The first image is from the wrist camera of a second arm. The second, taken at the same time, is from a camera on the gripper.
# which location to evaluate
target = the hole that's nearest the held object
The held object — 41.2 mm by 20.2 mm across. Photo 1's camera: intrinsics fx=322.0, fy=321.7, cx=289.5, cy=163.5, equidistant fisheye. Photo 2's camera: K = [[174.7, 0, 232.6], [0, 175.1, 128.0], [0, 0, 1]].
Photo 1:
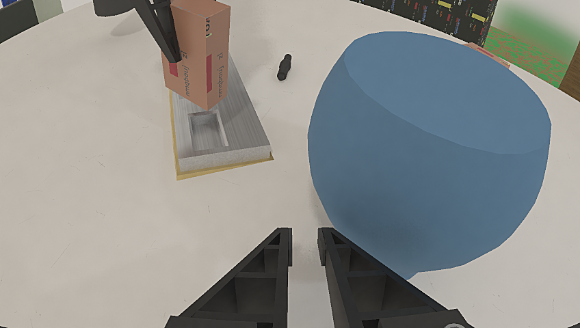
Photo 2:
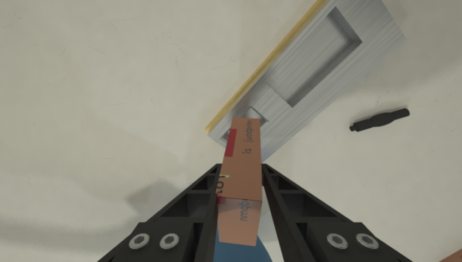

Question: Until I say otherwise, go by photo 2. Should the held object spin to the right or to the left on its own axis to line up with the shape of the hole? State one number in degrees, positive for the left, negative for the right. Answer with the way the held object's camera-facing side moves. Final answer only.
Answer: -40
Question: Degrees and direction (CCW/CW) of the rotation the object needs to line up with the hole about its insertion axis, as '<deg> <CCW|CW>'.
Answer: 40 CW
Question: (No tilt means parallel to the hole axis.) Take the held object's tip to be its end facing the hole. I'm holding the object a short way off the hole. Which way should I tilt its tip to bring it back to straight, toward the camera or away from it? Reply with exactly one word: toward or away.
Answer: away
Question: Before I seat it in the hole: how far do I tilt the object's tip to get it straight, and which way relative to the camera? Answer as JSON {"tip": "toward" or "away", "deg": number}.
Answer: {"tip": "away", "deg": 6}
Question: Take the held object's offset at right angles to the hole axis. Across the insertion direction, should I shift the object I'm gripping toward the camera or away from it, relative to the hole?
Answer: I should shift it away from the camera.
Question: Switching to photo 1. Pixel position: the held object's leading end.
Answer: (195, 91)
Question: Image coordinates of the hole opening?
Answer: (206, 128)
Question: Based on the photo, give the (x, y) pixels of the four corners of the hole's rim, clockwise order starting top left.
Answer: (190, 114), (216, 111), (225, 144), (195, 149)
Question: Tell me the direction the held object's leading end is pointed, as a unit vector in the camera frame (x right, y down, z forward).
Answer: [-0.15, 0.60, 0.79]
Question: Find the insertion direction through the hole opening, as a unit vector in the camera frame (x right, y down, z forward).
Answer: [-0.10, 0.72, 0.69]
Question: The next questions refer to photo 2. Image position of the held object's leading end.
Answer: (245, 139)
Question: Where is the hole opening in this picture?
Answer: (244, 130)
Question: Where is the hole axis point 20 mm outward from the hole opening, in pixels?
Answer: (245, 140)
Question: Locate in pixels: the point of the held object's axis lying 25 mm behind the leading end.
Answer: (243, 161)
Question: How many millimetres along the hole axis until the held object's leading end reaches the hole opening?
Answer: 30.6 mm
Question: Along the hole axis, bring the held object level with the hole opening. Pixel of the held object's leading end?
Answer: (243, 123)
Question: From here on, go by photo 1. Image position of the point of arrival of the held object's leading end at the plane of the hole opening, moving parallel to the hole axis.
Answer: (198, 125)
